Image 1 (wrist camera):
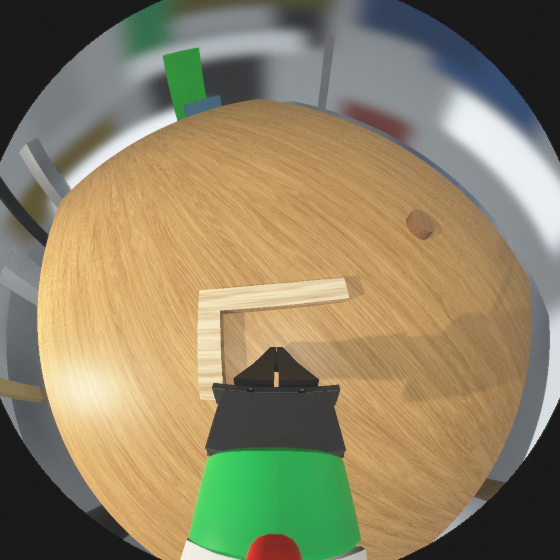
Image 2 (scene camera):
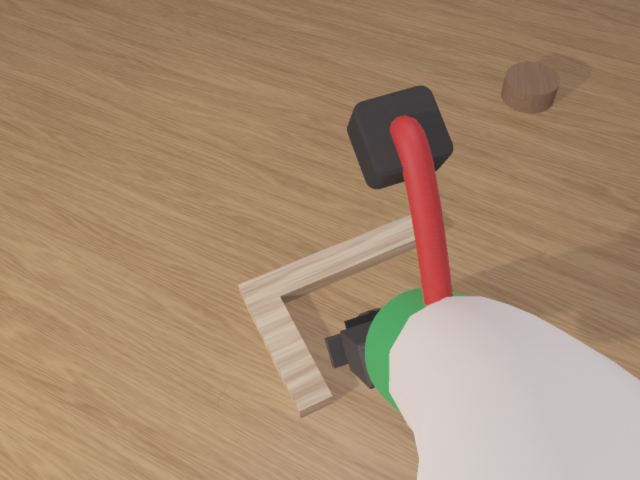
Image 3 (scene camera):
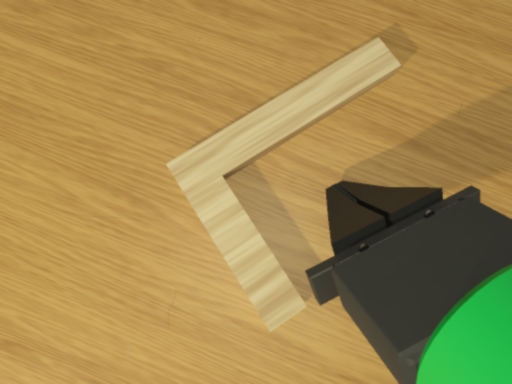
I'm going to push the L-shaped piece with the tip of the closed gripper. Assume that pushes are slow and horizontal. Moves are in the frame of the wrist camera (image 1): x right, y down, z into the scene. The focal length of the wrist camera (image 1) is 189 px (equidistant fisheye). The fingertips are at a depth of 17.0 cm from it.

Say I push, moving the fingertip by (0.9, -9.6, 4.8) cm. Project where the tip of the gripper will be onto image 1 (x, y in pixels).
(284, 255)

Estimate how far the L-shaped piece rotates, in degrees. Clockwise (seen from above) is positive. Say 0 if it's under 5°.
-31
